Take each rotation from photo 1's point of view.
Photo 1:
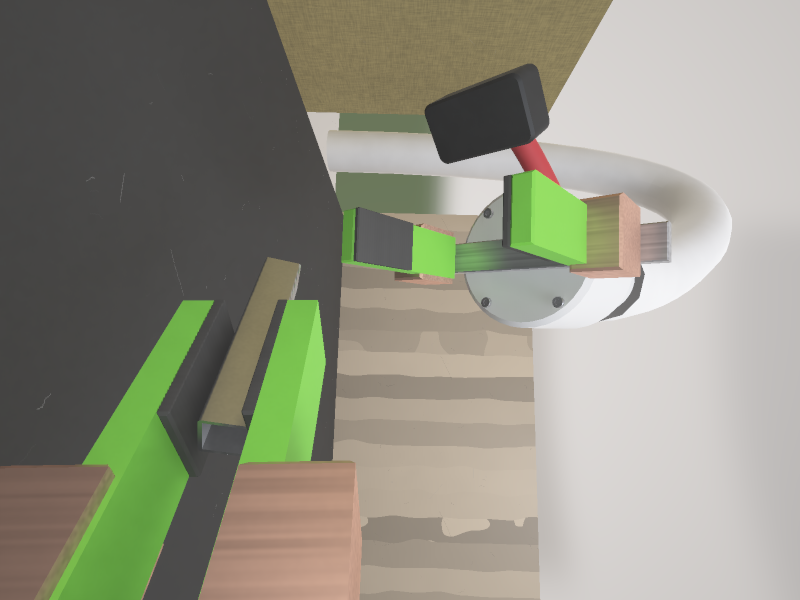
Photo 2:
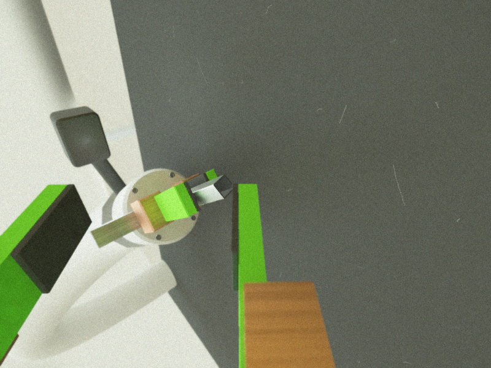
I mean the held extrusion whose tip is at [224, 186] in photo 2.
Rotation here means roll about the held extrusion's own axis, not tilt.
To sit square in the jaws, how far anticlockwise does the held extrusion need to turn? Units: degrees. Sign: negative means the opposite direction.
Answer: 15
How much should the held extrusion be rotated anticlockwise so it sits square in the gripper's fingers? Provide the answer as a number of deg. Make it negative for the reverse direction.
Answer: 15
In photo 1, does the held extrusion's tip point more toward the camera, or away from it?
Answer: away
